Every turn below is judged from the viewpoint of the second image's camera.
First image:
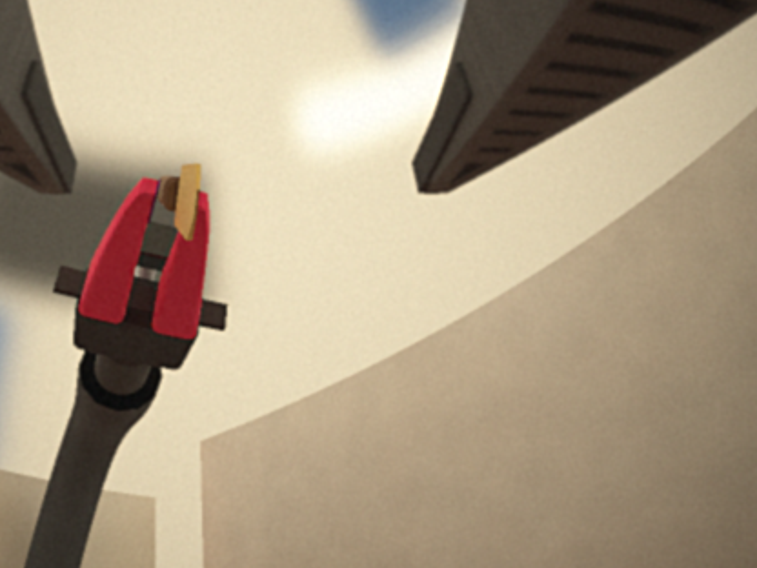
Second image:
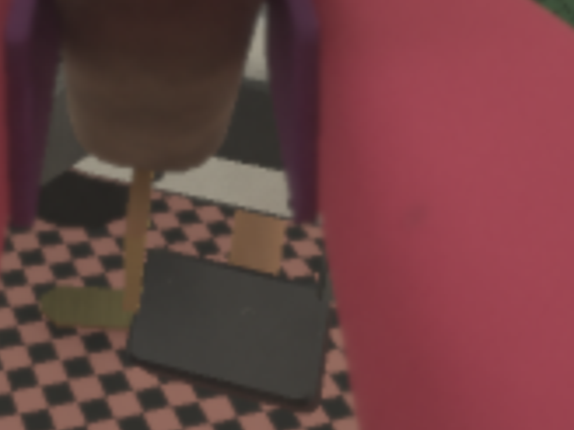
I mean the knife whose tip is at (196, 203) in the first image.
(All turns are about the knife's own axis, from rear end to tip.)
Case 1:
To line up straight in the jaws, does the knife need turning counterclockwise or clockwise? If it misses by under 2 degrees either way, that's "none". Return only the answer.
counterclockwise

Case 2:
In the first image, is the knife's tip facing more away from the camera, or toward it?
toward
